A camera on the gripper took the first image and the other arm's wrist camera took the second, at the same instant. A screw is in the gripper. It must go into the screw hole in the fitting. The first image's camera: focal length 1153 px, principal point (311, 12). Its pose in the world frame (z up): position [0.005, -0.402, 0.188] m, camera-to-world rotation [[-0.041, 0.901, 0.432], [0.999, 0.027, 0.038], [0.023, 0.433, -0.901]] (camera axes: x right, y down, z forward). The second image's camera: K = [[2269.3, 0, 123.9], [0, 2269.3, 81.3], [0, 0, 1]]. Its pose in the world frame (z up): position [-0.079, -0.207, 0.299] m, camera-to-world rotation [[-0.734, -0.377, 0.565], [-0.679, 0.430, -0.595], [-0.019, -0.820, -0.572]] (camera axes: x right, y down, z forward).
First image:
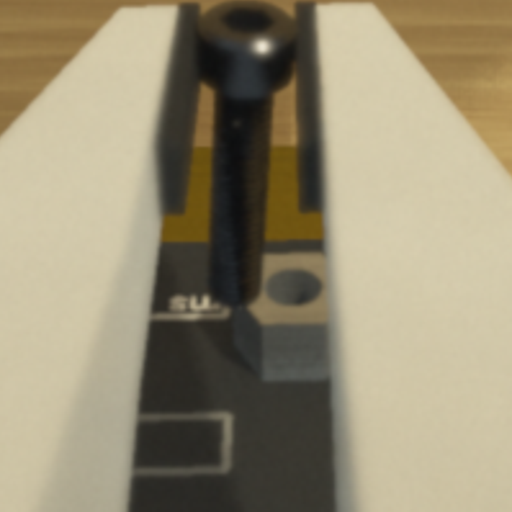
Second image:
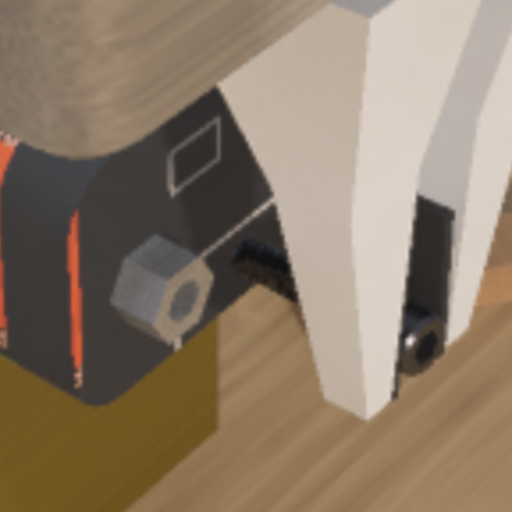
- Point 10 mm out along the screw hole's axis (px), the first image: (292, 215)
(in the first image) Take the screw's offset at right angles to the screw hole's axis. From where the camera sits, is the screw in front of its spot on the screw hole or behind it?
in front
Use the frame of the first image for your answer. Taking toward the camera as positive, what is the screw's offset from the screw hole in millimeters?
7.8 mm
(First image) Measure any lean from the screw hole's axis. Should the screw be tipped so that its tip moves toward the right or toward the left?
Its tip should move toward the right.
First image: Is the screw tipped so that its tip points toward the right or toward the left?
Its tip points toward the left.
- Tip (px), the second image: (244, 254)
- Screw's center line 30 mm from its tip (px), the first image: (246, 51)
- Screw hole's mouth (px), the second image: (184, 301)
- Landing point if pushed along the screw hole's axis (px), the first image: (236, 335)
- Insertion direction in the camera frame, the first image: [0.00, 0.90, 0.43]
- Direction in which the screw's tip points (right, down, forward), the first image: [-0.07, 0.87, 0.49]
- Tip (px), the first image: (234, 290)
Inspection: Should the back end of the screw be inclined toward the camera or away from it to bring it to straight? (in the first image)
The back end should be inclined 4° away from the camera.
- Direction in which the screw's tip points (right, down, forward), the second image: [-0.71, -0.34, 0.62]
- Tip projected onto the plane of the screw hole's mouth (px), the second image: (210, 237)
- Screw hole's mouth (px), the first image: (293, 287)
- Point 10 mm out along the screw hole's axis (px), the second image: (237, 329)
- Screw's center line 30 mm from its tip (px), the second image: (406, 337)
